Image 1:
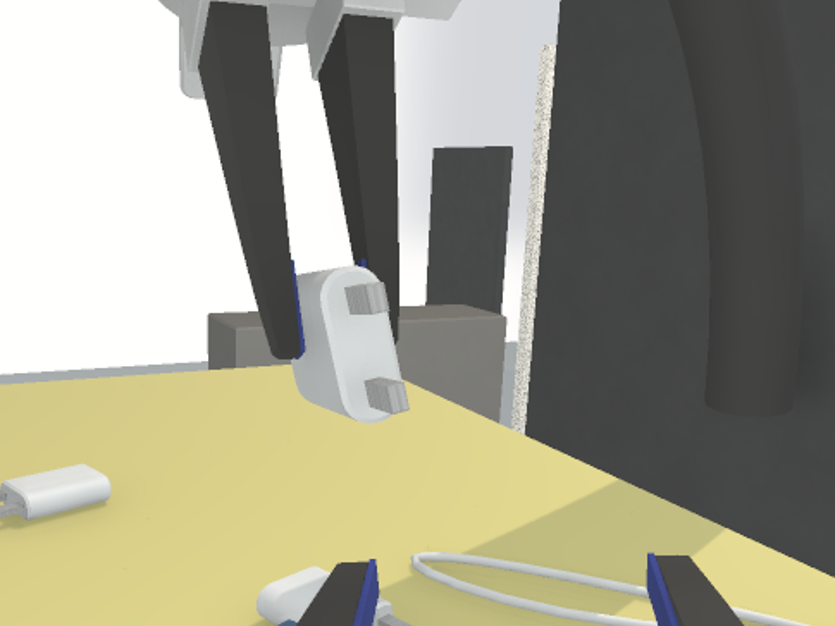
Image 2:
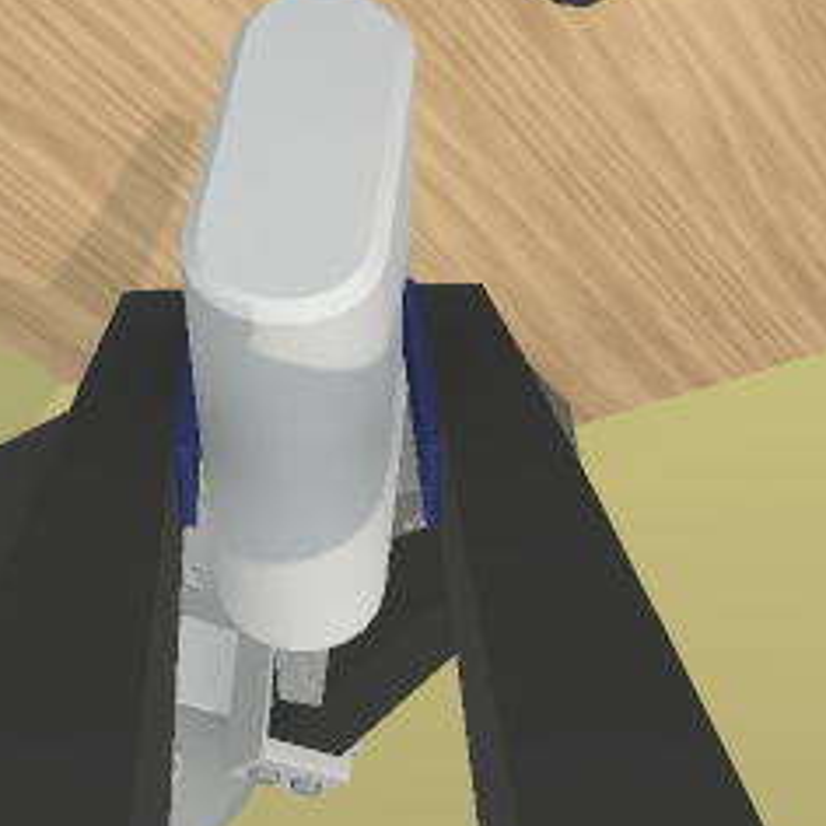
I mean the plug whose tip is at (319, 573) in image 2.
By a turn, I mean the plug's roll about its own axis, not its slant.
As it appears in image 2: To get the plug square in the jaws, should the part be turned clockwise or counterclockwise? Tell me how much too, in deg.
counterclockwise, 10 degrees
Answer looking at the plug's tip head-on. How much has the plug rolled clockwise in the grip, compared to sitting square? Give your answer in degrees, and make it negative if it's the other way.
-10
